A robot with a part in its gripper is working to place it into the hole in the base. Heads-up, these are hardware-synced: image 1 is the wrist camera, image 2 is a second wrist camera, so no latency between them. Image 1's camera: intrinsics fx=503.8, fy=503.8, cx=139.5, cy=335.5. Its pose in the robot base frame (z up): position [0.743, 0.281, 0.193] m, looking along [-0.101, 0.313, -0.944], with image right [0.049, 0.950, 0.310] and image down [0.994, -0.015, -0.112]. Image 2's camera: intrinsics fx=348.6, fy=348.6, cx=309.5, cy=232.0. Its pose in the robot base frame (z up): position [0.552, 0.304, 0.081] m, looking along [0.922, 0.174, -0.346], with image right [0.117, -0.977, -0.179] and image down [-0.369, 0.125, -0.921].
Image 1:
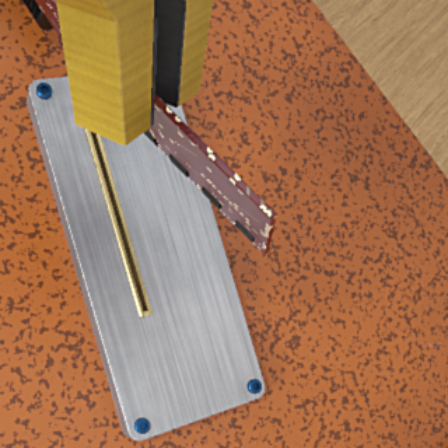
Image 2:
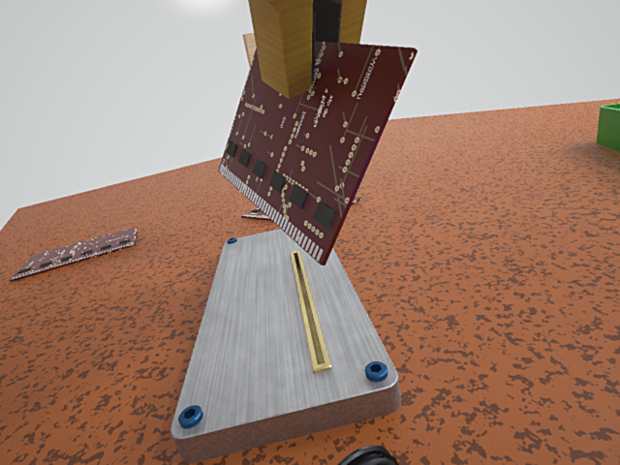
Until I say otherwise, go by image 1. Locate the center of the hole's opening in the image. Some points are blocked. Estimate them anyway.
(115, 207)
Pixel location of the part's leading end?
(174, 161)
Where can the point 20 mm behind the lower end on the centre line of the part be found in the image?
(164, 140)
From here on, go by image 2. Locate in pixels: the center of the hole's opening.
(304, 292)
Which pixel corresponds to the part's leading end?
(258, 207)
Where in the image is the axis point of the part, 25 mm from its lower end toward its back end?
(282, 141)
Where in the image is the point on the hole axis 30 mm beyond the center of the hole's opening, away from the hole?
(289, 223)
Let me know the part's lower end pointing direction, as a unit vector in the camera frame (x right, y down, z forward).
[-0.36, 0.89, 0.27]
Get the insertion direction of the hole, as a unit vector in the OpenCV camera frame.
[0.18, 0.92, 0.35]
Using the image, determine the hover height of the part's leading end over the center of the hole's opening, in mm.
38.3 mm
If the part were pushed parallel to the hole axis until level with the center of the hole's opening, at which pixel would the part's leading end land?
(280, 297)
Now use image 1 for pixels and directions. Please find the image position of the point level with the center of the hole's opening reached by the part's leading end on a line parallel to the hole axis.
(138, 203)
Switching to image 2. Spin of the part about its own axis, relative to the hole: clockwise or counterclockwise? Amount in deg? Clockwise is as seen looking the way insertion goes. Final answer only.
Counterclockwise, 27 deg
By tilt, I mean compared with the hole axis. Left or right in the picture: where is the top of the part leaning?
Right
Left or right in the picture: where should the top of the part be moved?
Left
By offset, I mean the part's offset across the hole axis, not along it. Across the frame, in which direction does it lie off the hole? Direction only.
left
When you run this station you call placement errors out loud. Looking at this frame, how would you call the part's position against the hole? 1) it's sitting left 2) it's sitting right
1
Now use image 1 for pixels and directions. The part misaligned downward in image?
No
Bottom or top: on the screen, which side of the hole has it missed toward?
top
